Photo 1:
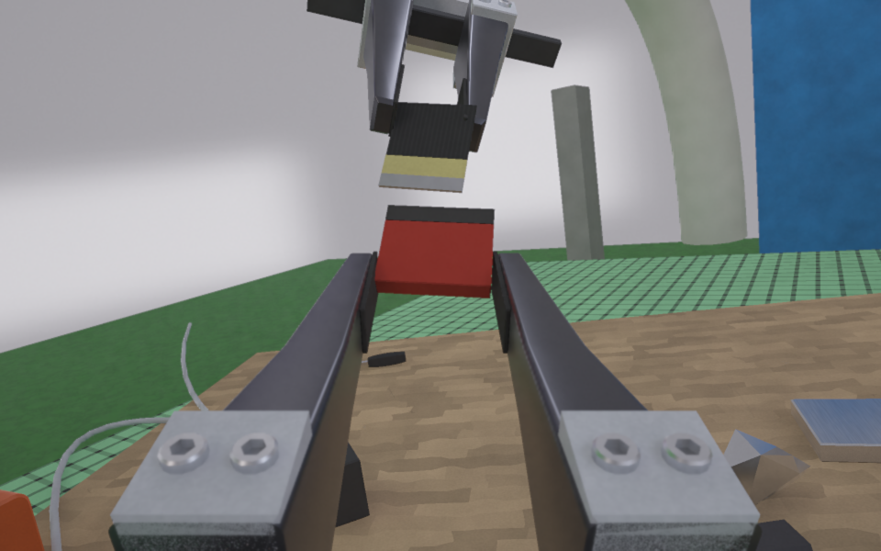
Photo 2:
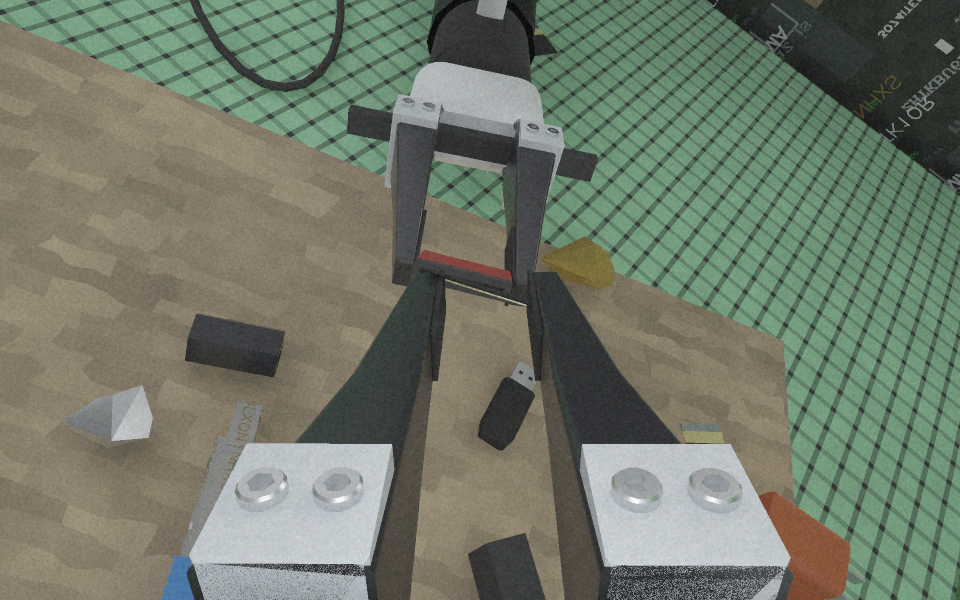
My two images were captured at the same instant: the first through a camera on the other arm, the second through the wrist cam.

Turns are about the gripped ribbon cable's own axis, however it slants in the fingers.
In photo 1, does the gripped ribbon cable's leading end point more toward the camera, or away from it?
Toward
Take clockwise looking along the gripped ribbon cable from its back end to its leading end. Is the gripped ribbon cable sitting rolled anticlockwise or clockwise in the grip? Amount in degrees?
Clockwise, 18.0 deg
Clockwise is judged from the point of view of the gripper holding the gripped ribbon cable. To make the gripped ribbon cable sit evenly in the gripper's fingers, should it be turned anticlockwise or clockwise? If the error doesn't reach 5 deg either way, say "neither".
Anticlockwise
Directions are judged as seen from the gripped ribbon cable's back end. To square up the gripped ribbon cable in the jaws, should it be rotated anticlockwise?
Yes
